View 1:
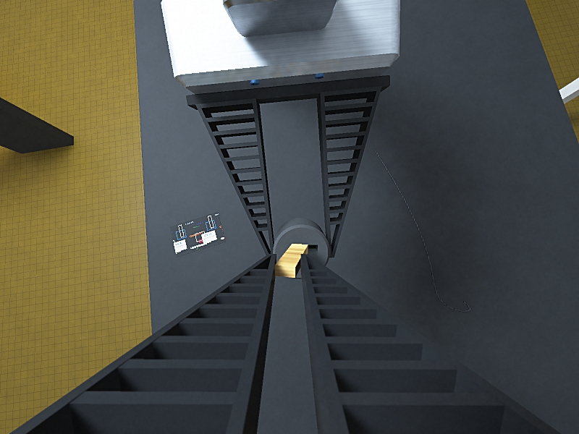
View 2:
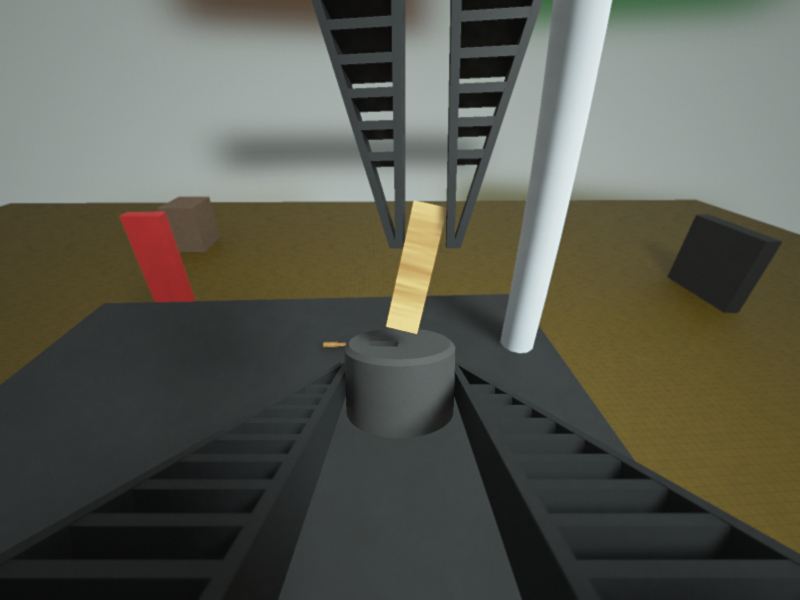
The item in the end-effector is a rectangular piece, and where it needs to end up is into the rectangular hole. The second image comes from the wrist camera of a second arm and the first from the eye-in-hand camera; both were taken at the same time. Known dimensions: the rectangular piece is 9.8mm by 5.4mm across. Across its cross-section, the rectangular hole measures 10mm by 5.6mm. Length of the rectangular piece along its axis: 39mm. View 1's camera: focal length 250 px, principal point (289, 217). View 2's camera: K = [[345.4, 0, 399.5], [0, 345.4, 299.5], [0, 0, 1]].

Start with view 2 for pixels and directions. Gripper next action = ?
Swing the rectangular piece's back end 13° to the left and 3° away from the viewer, pivoting on its tip. Shift the rectangular piece 6 mm to the left and 3 mm away from the viewer. Then guide it straight in.
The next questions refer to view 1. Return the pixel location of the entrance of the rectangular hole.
(309, 249)
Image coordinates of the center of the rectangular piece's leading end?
(299, 248)
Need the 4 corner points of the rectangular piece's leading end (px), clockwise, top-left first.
(292, 243), (307, 244), (307, 253), (292, 252)
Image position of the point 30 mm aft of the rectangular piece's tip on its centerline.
(289, 265)
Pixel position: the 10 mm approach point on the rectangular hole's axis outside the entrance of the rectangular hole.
(311, 254)
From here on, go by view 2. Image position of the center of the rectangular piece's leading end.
(402, 327)
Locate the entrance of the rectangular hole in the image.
(383, 343)
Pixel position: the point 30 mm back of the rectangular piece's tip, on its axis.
(424, 233)
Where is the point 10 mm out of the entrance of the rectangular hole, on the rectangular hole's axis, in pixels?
(382, 314)
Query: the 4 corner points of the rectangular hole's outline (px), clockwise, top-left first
(369, 340), (398, 341), (397, 346), (366, 345)
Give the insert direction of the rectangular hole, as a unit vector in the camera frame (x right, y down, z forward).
[0.00, 0.98, 0.18]
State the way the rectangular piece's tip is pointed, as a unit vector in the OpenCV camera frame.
[-0.21, 0.95, 0.23]
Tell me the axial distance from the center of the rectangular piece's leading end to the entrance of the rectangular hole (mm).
6 mm
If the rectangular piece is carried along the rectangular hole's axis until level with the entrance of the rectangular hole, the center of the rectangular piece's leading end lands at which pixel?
(402, 346)
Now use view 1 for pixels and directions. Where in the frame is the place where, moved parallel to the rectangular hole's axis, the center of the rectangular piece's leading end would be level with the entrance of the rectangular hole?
(299, 245)
